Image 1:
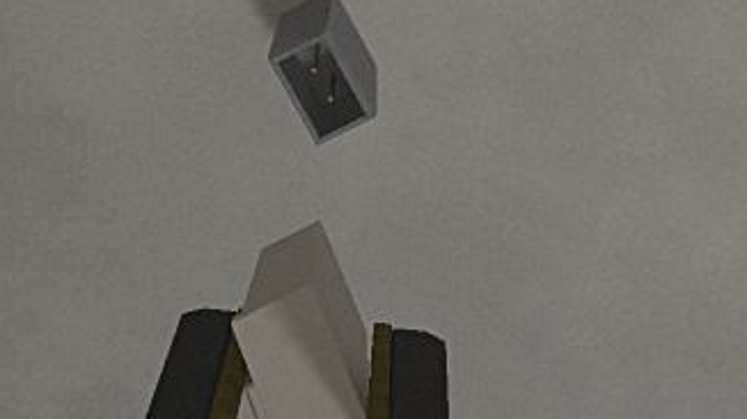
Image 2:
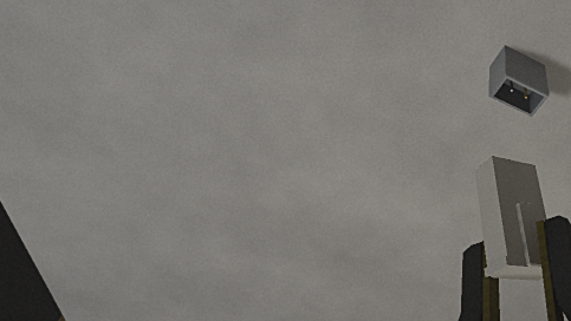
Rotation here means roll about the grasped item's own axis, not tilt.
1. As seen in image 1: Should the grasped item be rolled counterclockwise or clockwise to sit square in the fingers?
Clockwise
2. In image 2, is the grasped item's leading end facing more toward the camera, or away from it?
Away
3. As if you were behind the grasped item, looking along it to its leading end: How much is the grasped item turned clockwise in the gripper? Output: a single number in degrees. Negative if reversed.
-30
